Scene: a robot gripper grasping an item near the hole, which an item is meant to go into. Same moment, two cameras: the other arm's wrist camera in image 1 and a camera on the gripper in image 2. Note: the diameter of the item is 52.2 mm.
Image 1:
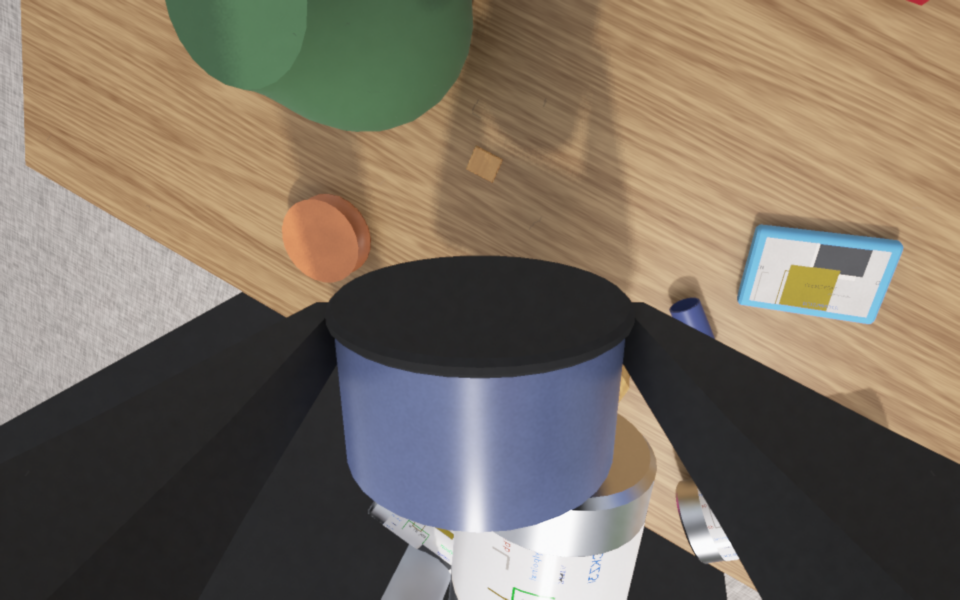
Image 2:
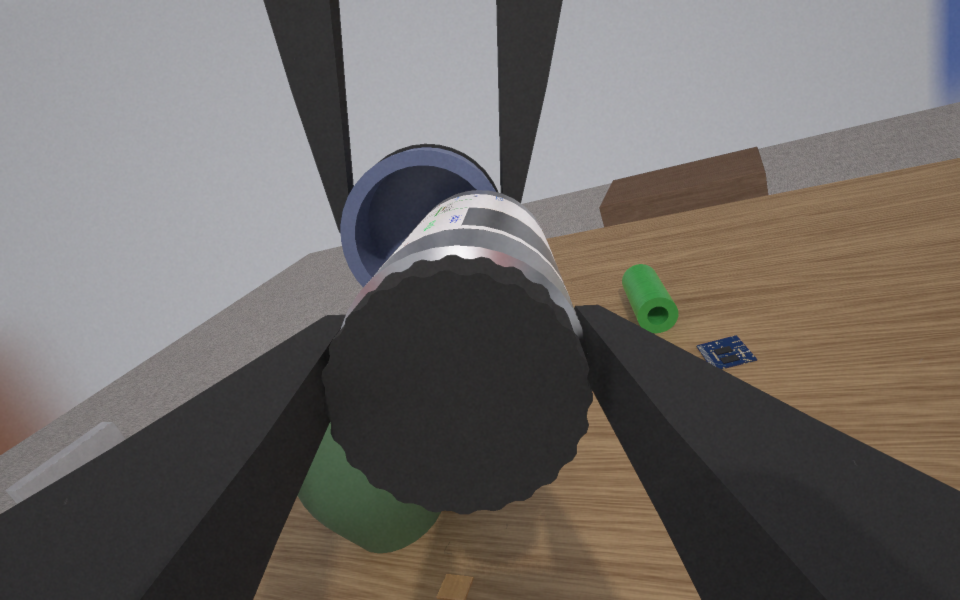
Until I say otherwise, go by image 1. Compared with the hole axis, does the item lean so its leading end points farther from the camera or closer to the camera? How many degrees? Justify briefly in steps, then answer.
Leading end at (559,436)
50 mm back along its center line: (537,575)
If it were straight, that would be at (550,576)
The difference has a component of 1.0 px closer to the camera
At about 2.74 px/mm, that's 1.0 / 2.74 = 0.4 mm
Its rear end leans asin(0.4 / 50) = 0° that way
So: 0 degrees

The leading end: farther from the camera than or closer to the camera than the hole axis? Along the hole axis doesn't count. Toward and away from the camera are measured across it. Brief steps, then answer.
Leading end at (559,436), hole at (480,434)
Gap along the axis ≈ 5.9 mm
Pushed straight in, it lands at (560,417)
Its miss has a component of 21.0 px farther from the camera
Scale that way ≈ 2.17 px/mm
Offset = 21.0 / 2.17 = 9.7 mm
So: Farther

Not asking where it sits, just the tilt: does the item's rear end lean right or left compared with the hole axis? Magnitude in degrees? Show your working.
Leading end at (559,436)
50 mm back along its center line: (537,575)
If it were straight, that would be at (550,576)
The difference has a component of 13.6 px left
At about 3.32 px/mm, that's 13.6 / 3.32 = 4.1 mm
Its rear end leans asin(4.1 / 50) = 5° that way, so its leading end points right
So: Left, 5 degrees

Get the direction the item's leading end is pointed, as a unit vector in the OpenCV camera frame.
[0.08, -0.94, -0.34]

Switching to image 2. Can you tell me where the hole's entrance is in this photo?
(424,236)

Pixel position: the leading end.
(480,257)

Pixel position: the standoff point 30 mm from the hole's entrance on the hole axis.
(419,253)

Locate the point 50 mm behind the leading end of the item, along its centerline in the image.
(473,295)

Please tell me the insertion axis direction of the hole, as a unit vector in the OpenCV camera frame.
[-0.04, -0.30, 0.95]

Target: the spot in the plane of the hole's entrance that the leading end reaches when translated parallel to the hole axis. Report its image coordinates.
(479,254)
